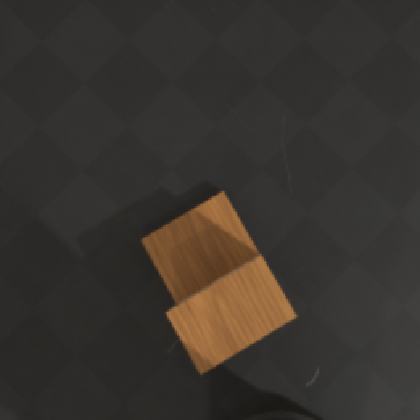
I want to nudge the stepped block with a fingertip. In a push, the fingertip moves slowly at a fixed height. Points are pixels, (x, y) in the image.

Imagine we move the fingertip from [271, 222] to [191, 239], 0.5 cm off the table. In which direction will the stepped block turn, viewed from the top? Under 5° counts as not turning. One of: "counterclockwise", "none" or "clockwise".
counterclockwise
